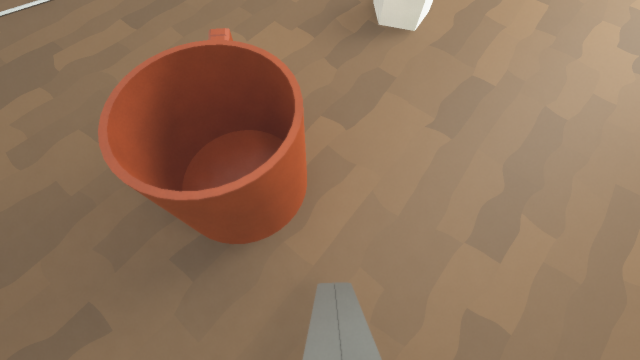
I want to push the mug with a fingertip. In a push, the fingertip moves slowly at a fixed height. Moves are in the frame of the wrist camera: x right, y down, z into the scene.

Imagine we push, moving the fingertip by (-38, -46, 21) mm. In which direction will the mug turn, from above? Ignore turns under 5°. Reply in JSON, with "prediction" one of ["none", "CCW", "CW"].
{"prediction": "none"}
